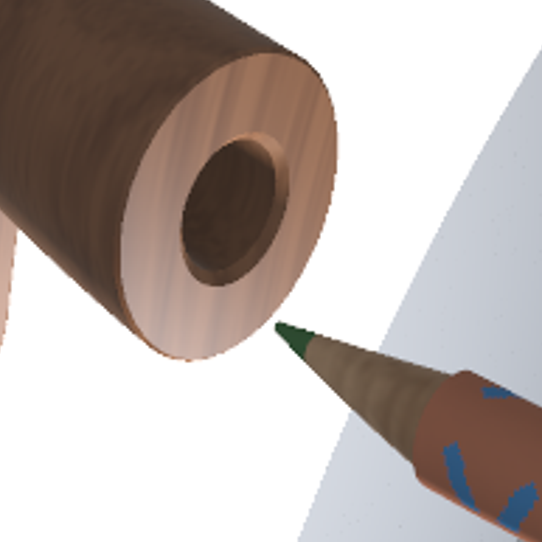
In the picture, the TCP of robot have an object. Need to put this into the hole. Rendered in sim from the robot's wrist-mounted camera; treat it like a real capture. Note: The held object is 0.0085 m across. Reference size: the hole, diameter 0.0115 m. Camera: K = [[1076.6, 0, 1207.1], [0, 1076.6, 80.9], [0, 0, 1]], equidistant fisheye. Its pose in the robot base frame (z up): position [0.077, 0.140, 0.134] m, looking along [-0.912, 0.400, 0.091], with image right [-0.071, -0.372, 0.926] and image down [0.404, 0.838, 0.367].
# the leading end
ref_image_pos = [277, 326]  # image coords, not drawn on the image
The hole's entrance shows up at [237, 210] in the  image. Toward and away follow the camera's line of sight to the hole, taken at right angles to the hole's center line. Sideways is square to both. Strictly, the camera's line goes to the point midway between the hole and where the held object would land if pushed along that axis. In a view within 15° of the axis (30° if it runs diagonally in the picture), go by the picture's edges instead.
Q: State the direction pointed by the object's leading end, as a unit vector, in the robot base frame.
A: [0.00, 0.06, -1.00]
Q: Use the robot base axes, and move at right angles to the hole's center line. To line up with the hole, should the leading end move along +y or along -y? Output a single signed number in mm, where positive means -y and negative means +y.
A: -0.9
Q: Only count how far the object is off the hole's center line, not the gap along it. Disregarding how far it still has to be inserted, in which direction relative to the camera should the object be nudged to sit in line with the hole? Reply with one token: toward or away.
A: away
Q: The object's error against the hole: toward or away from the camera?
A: Toward
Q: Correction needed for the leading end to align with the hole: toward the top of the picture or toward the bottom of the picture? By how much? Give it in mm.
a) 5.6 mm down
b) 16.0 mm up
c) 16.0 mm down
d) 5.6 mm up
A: d
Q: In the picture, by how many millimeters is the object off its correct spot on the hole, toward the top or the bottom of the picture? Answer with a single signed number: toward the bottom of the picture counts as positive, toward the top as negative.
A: +5.6 mm
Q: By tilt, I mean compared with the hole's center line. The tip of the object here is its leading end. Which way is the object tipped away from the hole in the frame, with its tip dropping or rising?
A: dropping
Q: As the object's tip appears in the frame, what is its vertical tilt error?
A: Tip tilted down
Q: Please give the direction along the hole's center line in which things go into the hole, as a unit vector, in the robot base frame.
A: [0.00, 0.00, -1.00]
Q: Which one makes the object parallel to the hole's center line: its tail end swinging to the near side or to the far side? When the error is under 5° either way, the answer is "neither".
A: neither
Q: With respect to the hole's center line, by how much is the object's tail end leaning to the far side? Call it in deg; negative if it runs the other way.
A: -3
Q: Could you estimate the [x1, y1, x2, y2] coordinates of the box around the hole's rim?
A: [188, 144, 282, 276]
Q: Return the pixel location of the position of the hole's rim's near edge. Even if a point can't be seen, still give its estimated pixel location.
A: [202, 182]
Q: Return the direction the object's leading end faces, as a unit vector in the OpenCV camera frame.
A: [-0.95, -0.32, -0.06]
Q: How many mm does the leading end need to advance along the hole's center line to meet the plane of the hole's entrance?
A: 12.6 mm
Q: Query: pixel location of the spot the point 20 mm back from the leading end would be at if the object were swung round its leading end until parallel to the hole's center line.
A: [490, 460]
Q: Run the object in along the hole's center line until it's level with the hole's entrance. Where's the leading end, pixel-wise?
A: [173, 249]
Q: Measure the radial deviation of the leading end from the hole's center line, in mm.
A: 7.5 mm
